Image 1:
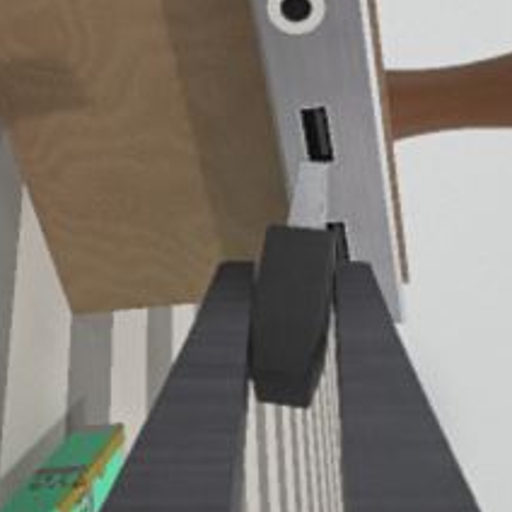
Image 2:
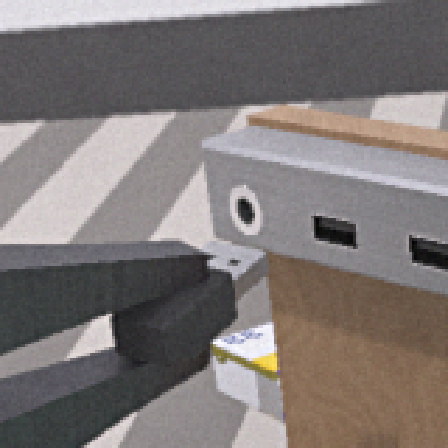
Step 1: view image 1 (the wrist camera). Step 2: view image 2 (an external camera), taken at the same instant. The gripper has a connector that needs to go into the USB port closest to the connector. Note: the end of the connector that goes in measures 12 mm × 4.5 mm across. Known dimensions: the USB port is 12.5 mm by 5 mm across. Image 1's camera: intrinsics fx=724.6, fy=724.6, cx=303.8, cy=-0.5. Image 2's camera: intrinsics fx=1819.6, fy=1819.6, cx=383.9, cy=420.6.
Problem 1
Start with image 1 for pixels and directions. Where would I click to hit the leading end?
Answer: (313, 184)

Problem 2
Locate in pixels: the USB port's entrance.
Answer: (317, 136)

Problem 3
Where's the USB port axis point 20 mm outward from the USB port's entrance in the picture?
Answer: (316, 205)

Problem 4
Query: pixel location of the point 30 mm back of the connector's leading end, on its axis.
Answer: (282, 377)

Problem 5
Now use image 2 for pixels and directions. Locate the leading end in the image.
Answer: (240, 256)

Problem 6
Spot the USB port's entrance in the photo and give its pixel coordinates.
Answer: (334, 231)

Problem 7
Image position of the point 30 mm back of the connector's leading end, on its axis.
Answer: (143, 337)

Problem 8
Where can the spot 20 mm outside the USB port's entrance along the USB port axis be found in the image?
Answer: (250, 260)

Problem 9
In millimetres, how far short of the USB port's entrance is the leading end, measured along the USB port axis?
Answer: 19.3 mm

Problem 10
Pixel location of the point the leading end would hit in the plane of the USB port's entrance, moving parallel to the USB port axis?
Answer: (321, 228)

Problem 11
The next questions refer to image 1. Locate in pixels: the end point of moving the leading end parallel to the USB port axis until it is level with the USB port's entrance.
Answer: (314, 119)

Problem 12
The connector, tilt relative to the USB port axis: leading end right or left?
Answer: Right

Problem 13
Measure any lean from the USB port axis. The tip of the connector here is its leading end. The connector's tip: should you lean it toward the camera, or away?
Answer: away

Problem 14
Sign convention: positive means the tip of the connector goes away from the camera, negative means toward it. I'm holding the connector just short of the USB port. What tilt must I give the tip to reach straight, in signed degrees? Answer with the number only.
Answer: 18

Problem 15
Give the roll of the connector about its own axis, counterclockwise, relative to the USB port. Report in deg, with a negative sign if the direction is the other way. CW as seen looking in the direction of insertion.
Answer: -8

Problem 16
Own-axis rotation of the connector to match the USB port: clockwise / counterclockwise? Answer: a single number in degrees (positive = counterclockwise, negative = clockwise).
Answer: 8

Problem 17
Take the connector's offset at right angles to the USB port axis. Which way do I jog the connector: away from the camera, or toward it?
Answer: away

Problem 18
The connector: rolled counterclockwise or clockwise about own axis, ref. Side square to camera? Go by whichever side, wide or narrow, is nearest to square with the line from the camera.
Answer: Counterclockwise

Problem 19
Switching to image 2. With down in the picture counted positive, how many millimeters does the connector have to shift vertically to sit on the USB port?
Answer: 1.3 mm
